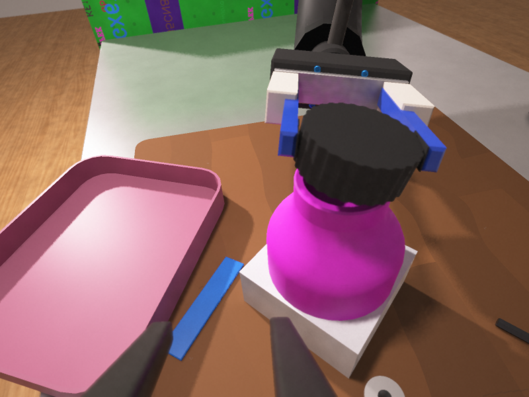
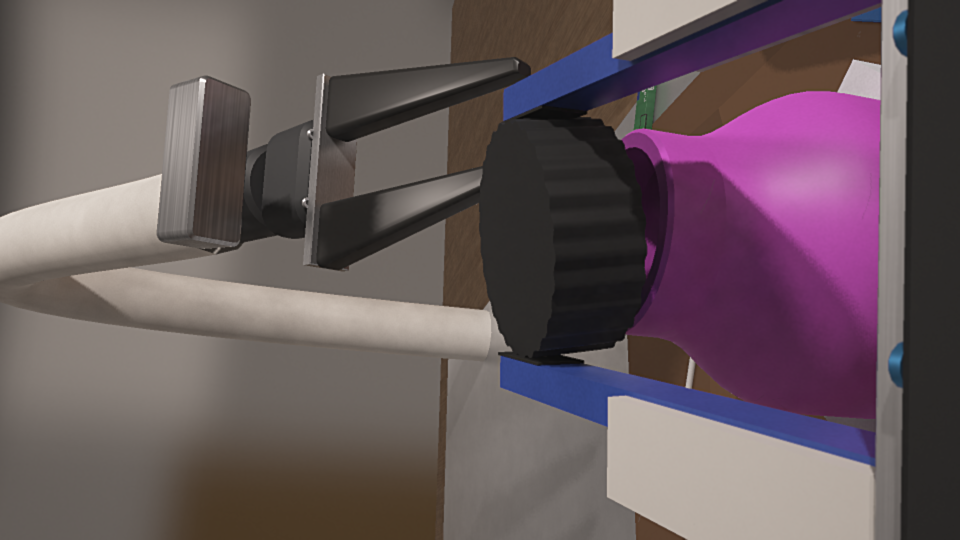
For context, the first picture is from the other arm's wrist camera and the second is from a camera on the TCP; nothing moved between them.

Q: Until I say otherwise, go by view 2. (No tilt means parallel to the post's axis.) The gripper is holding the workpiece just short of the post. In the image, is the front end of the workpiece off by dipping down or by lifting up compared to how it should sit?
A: up
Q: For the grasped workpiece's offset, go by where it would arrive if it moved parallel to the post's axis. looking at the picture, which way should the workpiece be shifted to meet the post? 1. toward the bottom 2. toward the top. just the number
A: 2
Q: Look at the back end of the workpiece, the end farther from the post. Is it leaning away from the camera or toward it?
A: Toward it
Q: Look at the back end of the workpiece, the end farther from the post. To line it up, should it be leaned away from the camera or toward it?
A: Away
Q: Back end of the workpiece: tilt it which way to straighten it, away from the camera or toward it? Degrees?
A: Away from the camera, 3°
